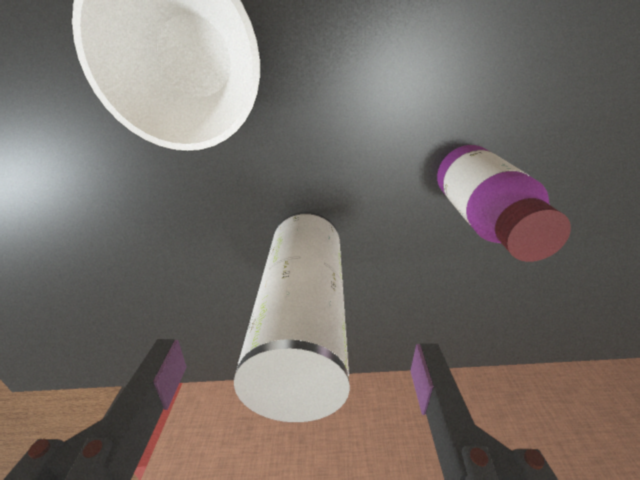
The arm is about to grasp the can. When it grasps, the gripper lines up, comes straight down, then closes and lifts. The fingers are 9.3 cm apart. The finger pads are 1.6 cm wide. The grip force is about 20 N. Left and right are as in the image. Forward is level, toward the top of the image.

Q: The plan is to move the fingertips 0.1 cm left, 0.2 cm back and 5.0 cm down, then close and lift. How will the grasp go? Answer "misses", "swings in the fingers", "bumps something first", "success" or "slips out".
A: slips out

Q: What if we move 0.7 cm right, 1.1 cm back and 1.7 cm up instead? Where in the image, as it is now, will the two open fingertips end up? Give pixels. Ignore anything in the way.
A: [190, 408] and [438, 413]

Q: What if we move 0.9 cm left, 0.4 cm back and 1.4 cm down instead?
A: [178, 333] and [385, 336]

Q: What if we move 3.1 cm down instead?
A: [206, 302] and [398, 305]
